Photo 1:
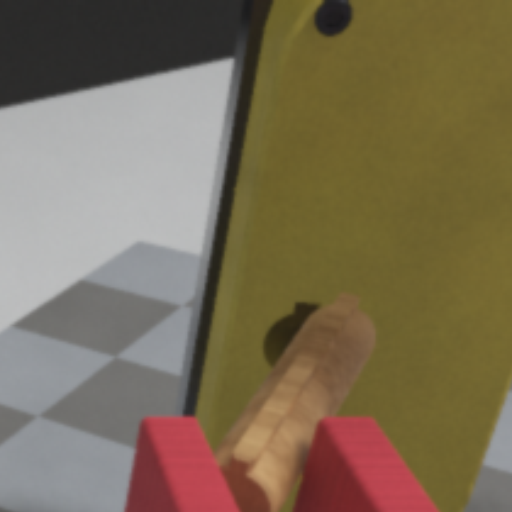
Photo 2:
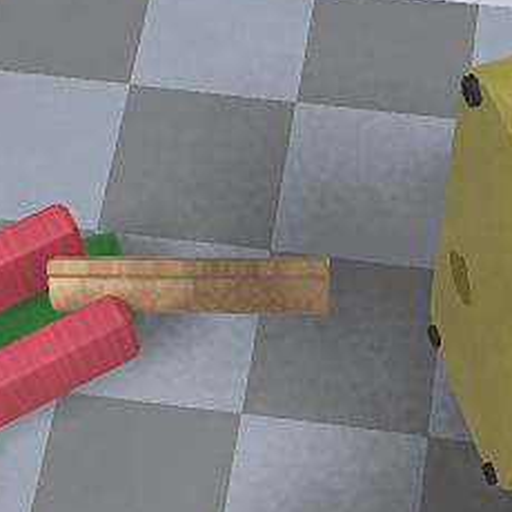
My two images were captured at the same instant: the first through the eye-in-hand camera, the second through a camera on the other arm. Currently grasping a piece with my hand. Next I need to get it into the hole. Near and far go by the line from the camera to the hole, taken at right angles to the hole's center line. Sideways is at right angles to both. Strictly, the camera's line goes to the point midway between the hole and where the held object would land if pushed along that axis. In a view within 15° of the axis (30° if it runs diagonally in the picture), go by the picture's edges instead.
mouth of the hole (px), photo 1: (298, 344)
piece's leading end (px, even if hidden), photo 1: (339, 336)
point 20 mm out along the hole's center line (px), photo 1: (311, 410)
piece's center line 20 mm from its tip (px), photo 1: (294, 406)
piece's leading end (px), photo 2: (329, 285)
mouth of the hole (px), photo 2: (460, 278)
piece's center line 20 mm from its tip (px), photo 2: (200, 285)
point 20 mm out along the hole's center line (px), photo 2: (346, 313)
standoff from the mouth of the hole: 23 mm
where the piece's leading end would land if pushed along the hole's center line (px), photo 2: (468, 243)
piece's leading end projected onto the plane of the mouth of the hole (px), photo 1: (321, 264)
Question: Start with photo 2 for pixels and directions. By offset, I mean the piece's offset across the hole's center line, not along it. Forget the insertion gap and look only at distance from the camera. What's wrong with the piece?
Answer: Too close to the camera.
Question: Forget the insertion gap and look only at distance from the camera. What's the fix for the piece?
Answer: Move it away from the camera.
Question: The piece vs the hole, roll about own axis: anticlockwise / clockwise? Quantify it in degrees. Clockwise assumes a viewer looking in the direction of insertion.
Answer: 2° clockwise
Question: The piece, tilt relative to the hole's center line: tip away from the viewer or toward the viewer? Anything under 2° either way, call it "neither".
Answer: toward
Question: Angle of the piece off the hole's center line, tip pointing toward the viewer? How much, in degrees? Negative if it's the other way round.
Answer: 9
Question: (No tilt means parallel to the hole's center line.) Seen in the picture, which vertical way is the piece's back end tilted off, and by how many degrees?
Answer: Up, 17°
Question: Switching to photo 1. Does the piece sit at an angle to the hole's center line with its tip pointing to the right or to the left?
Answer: right
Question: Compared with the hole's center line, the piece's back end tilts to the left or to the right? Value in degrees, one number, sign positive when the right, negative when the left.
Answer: -18
